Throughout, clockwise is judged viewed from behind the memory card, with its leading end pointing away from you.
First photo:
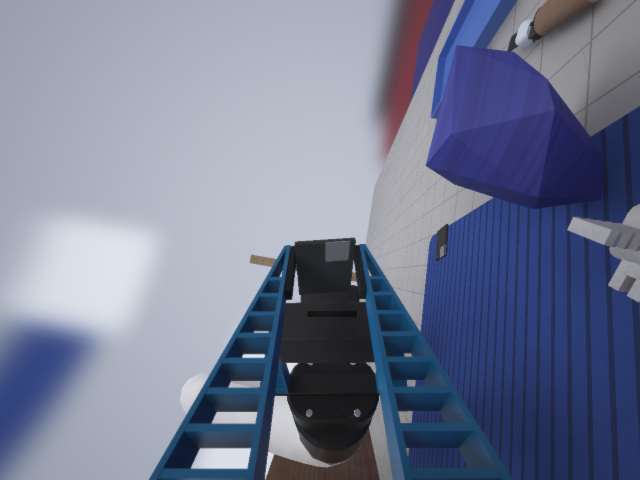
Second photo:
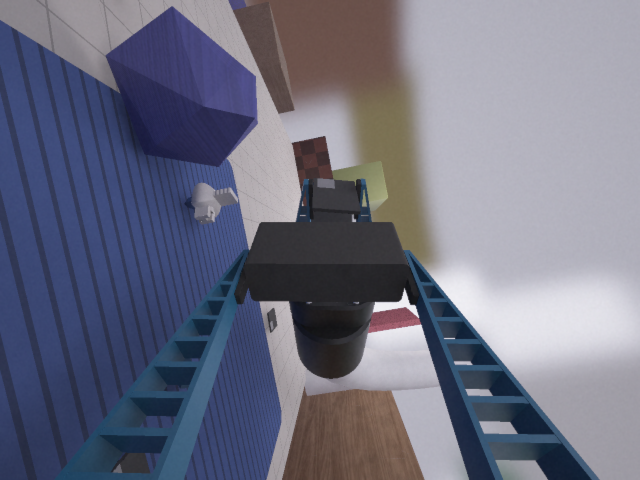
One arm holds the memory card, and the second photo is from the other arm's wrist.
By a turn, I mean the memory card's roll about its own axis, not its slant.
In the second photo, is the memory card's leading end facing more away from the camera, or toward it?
toward
